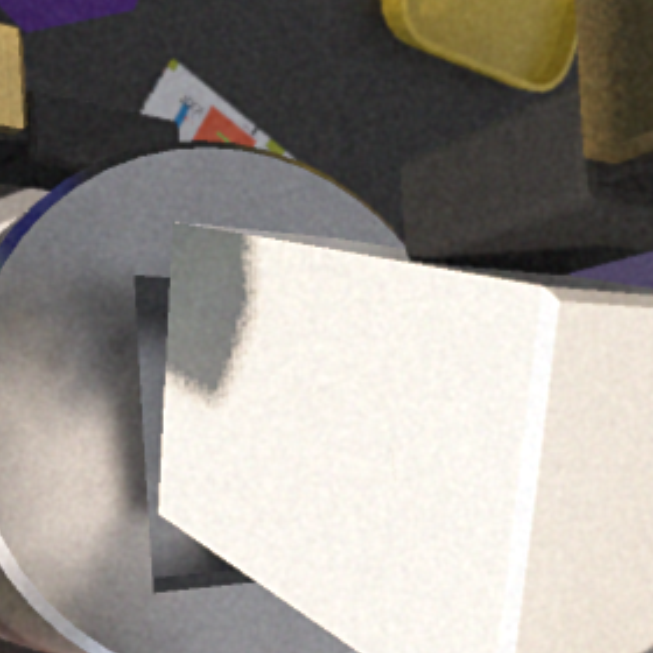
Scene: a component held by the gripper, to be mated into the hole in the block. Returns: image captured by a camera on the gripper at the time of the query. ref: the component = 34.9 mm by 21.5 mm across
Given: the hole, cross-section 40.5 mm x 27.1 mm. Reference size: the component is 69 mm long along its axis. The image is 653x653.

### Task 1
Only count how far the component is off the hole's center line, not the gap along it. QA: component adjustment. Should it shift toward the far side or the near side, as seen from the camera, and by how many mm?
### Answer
Far side, 2.5 mm
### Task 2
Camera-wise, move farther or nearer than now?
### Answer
Farther
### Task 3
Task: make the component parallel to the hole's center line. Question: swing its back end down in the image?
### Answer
No
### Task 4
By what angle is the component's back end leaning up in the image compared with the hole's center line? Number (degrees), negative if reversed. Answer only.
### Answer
-16
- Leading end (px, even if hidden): [246, 372]
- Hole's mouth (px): [243, 432]
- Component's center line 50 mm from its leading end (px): [485, 464]
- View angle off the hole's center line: 25°
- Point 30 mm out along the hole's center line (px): [355, 413]
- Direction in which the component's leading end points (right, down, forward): [-0.61, -0.25, 0.75]
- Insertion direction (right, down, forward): [-0.61, 0.03, 0.79]
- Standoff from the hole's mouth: 10.6 mm
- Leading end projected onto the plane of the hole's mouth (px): [212, 381]
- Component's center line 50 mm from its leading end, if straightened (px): [485, 307]
